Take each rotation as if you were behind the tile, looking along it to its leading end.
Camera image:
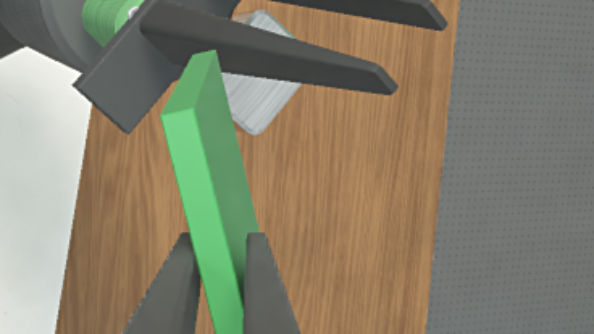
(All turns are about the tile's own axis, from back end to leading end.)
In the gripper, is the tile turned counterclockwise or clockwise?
counterclockwise
